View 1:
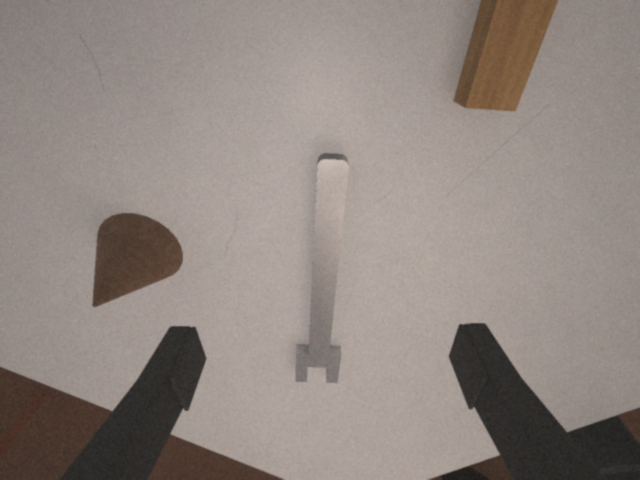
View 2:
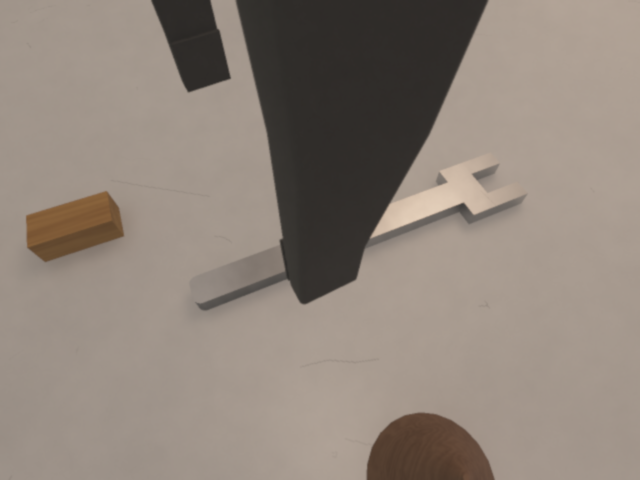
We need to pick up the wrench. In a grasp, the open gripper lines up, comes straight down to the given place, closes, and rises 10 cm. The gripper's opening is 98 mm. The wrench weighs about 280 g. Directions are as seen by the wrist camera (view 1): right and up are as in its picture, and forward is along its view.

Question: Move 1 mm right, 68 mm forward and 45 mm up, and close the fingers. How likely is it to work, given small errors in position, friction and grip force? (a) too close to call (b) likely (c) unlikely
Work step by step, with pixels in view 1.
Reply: Open fingertips: [246, 232] and [407, 230]
Their height above the table: 5 mm
Way in: clear.
The fingers overlap it by 5 mm from their tips.
Width at the pads: 17 mm
Once gripped, the pads press on it head-on.
Weight: about 280 g
Center of mass: [322, 303], 61 mm horizontally from the middle of where it's gripped
The pads can hold that.
Answer: b
